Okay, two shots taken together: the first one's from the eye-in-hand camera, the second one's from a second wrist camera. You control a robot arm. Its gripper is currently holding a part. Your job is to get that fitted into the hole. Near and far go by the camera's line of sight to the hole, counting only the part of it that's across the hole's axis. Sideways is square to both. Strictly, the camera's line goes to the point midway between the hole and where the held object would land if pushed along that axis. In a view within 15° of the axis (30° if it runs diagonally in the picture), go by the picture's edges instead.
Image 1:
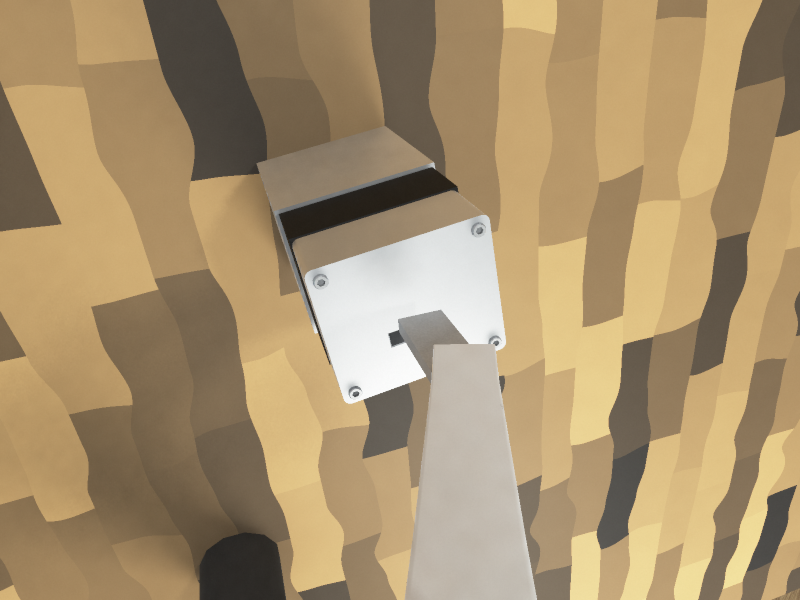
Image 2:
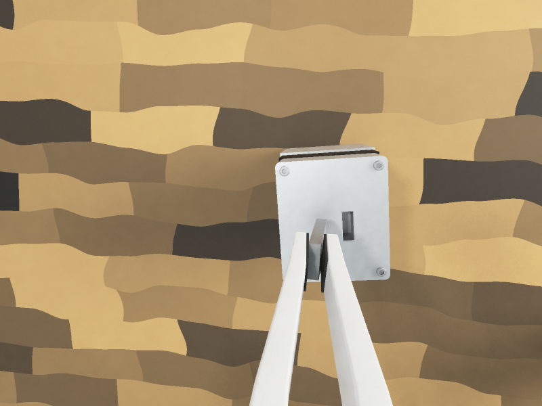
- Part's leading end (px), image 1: (420, 320)
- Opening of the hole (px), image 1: (410, 333)
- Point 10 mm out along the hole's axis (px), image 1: (418, 345)
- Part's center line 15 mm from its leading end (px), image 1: (432, 338)
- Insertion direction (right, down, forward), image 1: [-0.30, -0.45, 0.84]
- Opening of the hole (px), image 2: (348, 226)
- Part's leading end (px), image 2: (320, 233)
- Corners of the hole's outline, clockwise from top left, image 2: (341, 212), (353, 211), (354, 240), (343, 240)
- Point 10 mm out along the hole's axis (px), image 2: (349, 230)
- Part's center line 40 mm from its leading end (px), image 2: (315, 255)
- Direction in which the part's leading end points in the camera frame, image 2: [0.18, -0.19, 0.97]
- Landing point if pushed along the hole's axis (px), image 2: (319, 225)
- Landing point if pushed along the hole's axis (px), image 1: (405, 298)
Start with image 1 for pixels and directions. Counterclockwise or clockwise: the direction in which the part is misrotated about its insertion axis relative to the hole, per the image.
clockwise
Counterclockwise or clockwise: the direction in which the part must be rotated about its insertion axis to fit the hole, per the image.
counterclockwise
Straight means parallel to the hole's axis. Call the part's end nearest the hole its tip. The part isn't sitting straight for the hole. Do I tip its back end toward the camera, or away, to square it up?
Away
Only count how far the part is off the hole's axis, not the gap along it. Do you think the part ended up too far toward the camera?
Yes
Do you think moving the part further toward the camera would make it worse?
Yes
